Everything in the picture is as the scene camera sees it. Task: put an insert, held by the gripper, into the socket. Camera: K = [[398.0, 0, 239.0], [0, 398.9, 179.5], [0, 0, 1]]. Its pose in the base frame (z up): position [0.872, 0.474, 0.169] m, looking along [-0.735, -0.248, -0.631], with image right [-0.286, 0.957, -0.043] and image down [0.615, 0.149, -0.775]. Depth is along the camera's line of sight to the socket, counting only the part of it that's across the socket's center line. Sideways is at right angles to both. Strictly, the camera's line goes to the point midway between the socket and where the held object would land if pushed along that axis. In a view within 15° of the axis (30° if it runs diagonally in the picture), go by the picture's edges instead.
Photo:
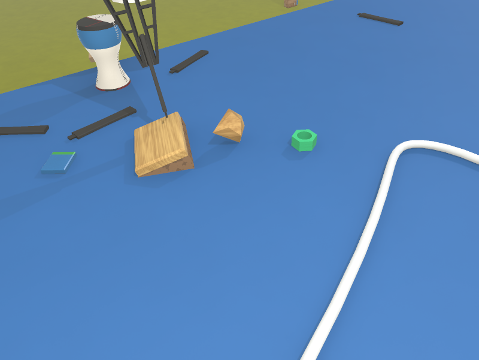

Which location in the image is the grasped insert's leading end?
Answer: [167, 117]

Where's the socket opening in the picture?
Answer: [163, 122]

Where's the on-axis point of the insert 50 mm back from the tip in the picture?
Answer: [146, 49]

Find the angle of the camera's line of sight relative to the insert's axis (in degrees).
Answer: 78°

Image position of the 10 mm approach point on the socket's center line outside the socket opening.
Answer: [157, 111]

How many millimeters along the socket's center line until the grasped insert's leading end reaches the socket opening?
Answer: 2.1 mm

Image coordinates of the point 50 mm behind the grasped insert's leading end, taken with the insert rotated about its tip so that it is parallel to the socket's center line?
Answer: [134, 58]

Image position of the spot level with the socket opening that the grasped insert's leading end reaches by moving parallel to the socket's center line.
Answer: [168, 119]

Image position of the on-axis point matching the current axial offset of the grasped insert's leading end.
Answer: [161, 119]

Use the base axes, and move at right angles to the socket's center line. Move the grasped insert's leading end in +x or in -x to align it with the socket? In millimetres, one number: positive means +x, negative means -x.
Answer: 2.4

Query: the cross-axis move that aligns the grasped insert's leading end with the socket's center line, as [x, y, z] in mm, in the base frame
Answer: [2.4, -3.5, -1.3]

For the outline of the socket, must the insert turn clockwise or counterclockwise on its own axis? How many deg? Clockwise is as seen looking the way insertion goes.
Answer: Can't tell exactly from this view: probably between 44° clockwise and 25° counterclockwise. I'd look again from closer, or from another side.

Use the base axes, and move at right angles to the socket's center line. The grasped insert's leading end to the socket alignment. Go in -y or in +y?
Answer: -y

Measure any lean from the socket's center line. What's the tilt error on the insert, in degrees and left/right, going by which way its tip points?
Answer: 12° left

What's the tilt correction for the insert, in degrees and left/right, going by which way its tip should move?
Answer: 12° right

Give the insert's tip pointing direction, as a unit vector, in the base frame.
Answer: [0.19, 0.25, -0.95]

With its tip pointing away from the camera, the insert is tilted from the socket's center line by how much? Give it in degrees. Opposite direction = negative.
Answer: -15

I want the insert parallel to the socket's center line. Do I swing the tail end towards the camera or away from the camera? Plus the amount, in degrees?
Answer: Towards, 15°

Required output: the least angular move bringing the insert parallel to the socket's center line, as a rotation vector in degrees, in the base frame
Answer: [0, 19, 5]
